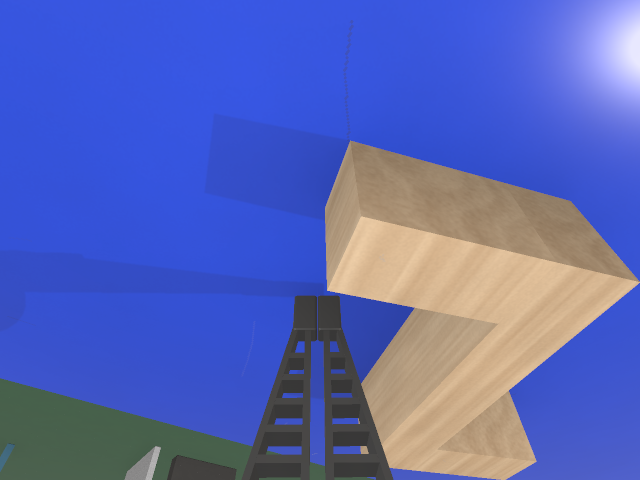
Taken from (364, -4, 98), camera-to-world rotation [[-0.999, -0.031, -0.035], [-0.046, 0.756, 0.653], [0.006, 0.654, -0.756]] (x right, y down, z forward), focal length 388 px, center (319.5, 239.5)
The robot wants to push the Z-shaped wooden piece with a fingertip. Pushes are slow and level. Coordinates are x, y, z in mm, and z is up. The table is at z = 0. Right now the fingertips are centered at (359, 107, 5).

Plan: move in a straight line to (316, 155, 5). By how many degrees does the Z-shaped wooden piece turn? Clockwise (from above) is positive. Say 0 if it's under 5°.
-15
